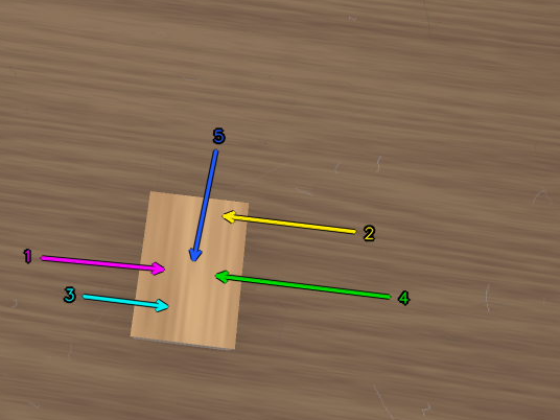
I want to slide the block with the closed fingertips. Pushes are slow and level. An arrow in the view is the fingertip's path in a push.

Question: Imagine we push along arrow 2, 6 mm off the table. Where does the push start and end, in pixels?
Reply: From [354, 231] to [224, 216]

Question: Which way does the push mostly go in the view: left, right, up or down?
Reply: left

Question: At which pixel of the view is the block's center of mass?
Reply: [190, 272]

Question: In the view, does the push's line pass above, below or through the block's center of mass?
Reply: Above it

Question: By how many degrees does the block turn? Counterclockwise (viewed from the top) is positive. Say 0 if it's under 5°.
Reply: 27
